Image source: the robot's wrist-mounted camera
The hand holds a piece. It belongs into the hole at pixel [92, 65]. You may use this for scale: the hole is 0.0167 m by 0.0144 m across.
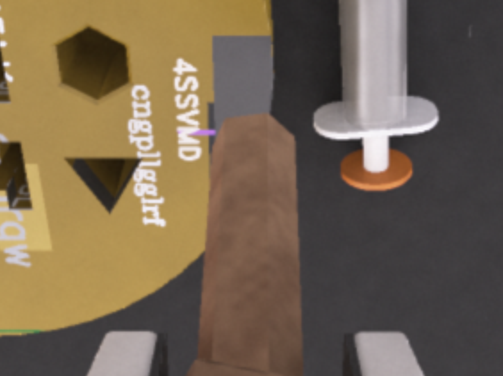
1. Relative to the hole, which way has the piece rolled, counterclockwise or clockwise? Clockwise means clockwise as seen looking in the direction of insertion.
Clockwise

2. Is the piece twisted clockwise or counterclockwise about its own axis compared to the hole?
Clockwise

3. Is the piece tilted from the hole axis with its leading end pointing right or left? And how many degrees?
3.0° left

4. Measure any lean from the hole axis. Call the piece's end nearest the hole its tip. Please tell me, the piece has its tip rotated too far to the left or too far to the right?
Too far to the left.

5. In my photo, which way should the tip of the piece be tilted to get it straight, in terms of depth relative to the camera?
Away from the camera

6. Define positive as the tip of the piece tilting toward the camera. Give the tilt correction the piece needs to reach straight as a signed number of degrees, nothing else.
-13.0
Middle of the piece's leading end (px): (253, 141)
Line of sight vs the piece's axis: 43.3°
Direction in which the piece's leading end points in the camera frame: [0.02, -0.71, 0.70]
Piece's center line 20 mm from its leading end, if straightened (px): (252, 206)
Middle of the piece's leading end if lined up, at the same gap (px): (61, 137)
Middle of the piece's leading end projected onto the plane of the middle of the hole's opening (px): (254, 68)
